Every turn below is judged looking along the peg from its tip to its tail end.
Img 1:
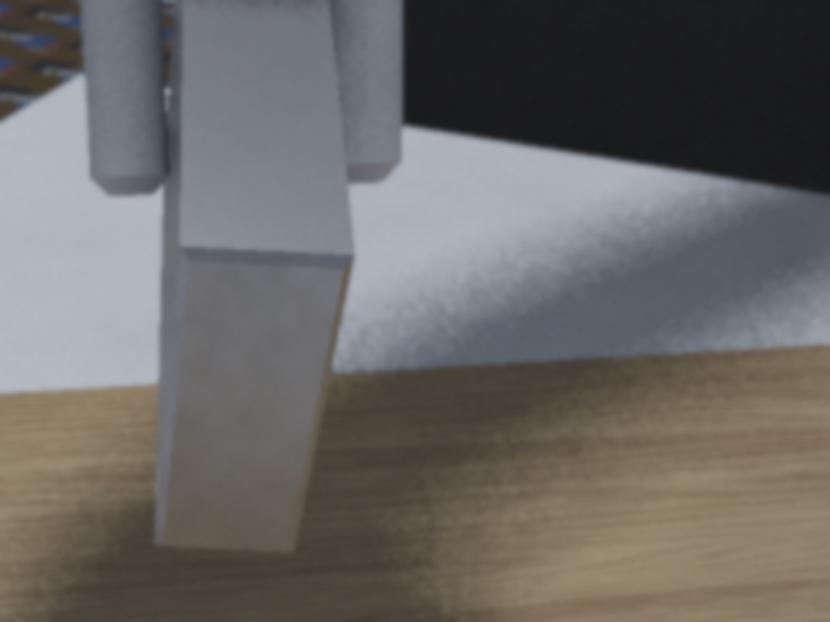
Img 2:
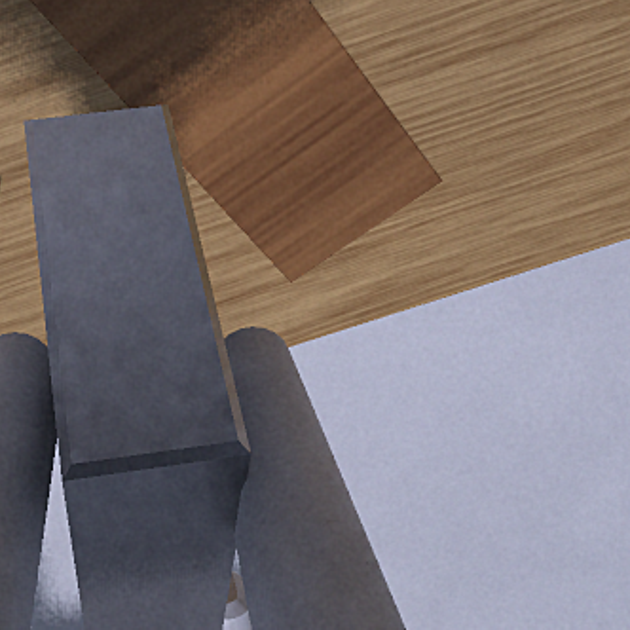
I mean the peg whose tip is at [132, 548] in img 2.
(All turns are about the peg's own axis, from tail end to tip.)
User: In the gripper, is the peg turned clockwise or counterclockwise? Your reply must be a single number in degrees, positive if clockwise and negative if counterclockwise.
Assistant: +7
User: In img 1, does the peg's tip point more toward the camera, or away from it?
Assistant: toward
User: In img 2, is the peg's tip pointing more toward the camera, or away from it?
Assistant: away
